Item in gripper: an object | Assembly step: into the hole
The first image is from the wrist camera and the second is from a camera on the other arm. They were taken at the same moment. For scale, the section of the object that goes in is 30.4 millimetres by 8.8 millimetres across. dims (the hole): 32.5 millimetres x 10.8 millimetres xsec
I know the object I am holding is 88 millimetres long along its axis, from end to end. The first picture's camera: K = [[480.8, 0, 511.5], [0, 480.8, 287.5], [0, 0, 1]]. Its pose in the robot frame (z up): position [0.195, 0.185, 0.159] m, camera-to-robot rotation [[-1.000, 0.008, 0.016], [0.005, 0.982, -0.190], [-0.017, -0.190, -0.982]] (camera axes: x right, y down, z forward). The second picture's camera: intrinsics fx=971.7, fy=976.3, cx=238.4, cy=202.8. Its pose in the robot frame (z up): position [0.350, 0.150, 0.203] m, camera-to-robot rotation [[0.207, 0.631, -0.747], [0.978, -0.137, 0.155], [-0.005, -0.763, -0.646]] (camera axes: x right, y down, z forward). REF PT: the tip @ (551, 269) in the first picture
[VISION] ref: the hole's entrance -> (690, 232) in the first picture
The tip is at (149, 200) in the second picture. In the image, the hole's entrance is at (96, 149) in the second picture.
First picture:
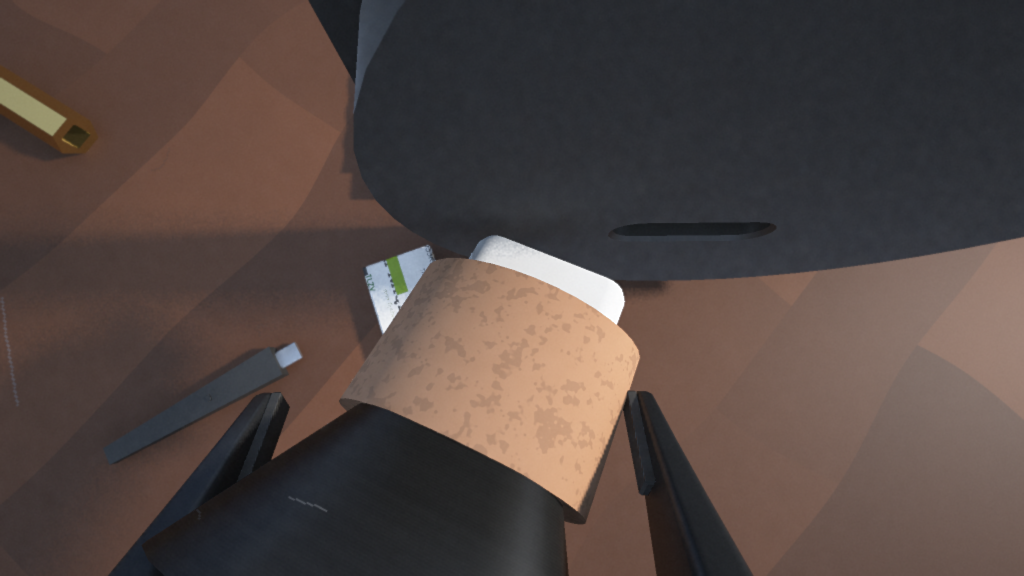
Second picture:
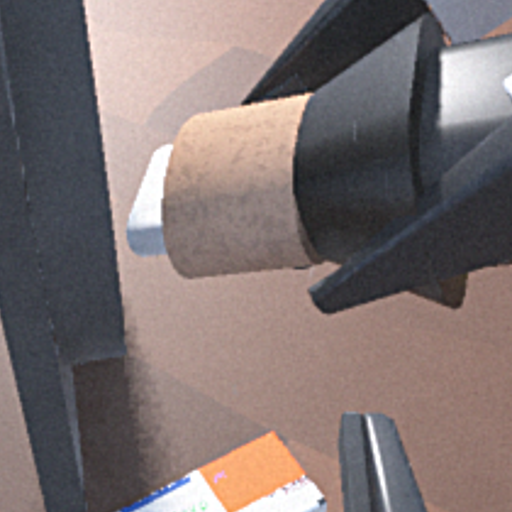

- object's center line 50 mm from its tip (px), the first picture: (422, 531)
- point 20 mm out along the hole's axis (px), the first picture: (697, 327)
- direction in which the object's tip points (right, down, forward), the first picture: [0.41, -0.77, 0.50]
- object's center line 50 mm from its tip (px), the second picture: (371, 167)
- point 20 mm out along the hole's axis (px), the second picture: (177, 139)
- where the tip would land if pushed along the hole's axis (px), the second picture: (106, 206)
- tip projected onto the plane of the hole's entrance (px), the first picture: (550, 223)
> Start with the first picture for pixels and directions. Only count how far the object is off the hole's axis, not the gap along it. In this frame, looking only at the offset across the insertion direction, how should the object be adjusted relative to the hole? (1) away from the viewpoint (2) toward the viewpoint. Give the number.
1
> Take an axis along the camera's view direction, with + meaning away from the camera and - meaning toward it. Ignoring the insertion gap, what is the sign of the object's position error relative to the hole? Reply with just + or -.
-
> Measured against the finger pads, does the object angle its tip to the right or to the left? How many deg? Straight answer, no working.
right, 24.4°
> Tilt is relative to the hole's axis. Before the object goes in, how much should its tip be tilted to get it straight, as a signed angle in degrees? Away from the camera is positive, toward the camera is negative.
-27.0°
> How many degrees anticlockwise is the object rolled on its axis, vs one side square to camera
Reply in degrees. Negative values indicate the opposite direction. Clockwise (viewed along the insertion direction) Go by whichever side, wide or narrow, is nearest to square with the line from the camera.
7.6
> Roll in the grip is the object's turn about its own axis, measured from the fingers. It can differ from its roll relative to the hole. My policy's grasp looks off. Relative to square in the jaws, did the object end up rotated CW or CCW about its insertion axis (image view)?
CW
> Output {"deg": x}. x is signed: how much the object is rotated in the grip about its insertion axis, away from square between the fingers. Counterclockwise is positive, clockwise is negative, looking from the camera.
{"deg": -3.3}
